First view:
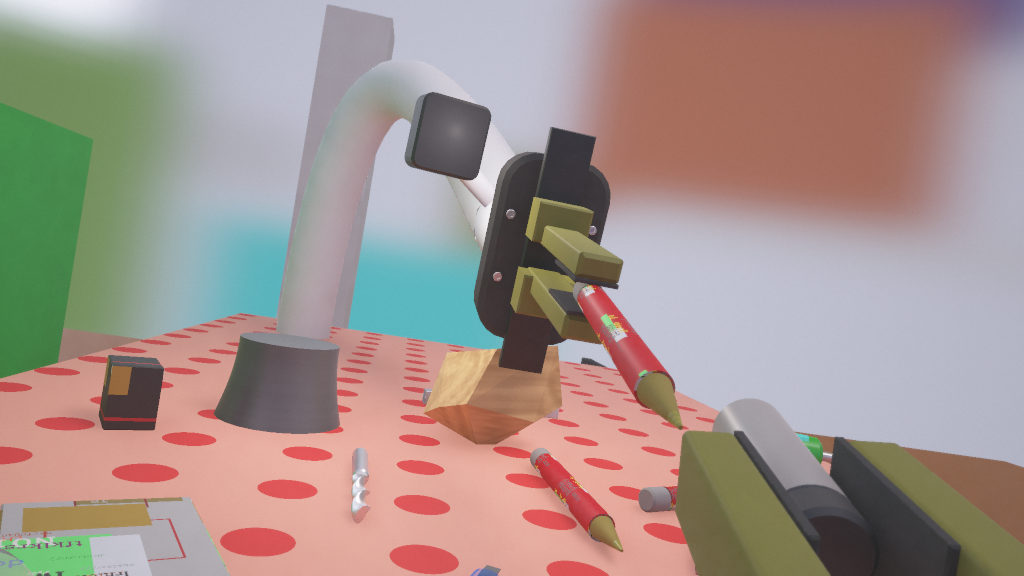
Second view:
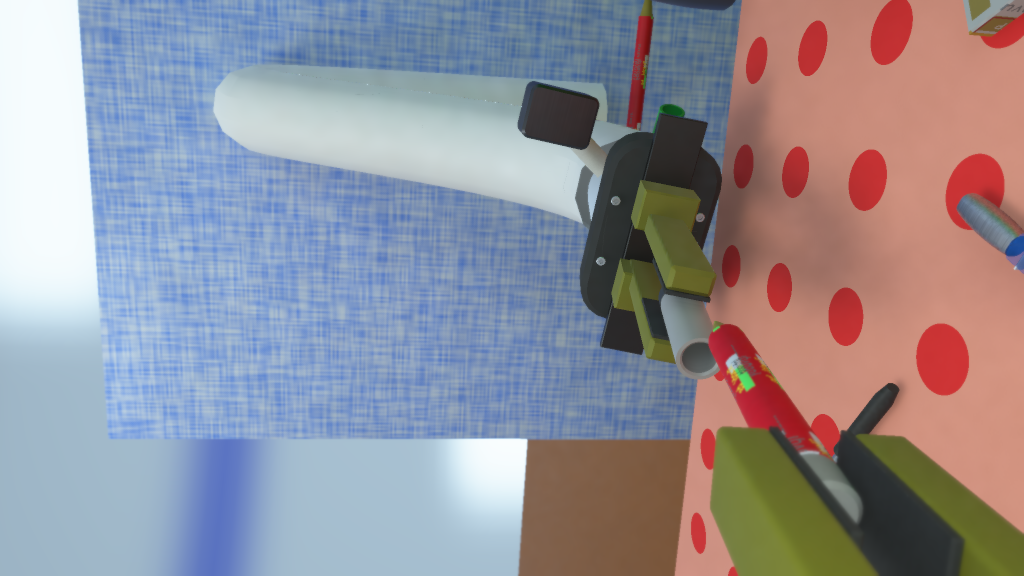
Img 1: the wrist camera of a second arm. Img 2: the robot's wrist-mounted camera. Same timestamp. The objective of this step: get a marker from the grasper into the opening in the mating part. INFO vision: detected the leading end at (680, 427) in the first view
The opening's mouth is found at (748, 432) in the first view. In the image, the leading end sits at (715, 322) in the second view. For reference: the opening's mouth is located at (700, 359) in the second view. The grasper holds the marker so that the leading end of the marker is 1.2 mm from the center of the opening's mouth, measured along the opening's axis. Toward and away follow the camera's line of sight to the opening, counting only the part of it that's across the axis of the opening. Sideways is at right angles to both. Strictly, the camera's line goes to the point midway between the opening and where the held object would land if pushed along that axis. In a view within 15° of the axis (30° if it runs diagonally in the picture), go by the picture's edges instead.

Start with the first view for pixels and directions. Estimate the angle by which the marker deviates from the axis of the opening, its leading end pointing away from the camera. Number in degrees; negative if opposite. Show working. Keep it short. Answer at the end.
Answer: Leading end at (680, 427)
50 mm back along its center line: (630, 354)
If it were straight, that would be at (658, 368)
The difference has a component of 25.8 px towards the camera
At about 3.15 px/mm, that's 25.8 / 3.15 = 8.2 mm
Its back end leans asin(8.2 / 50) = 9° that way, so its leading end points away from the camera
Answer: 9
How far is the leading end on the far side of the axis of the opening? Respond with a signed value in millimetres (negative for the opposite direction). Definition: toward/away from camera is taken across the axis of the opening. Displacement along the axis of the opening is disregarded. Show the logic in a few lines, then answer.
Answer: The first view: leading end at (680, 427), opening at (748, 432)
The second view: leading end at (715, 322), opening at (700, 359)
Let g be the gap along the axis, d the offset away from the first view's camera, and s the offset to the right in the first view
s ≈ -13.8 mm
In the first view it looks 8.3 mm out along the axis: 0.42 g - 0.91 d - 0.08 s = 8.3
In the second view it looks -10.4 mm out along the axis: 0.52 g + 0.76 d + 0.39 s = -10.4
Solving: g = 1.1 mm, d = -7.4 mm
Answer: -7.4
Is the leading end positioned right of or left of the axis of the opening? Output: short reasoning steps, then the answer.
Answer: Leading end at (680, 427), opening at (748, 432)
Gap along the axis ≈ 1.2 mm
Pushed straight in, it lands at (681, 429)
Its miss has a component of 58.9 px left
Scale that way ≈ 4.27 px/mm
Offset = 58.9 / 4.27 = 13.8 mm
Answer: left
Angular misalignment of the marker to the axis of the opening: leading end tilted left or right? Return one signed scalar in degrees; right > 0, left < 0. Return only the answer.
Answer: 7
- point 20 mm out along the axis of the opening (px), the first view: (731, 404)
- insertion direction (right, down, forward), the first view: [-0.10, 0.17, -0.98]
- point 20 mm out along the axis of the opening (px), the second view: (710, 389)
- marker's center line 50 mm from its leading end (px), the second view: (744, 370)
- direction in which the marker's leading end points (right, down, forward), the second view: [0.12, -0.22, 0.97]
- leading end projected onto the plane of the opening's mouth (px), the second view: (714, 320)
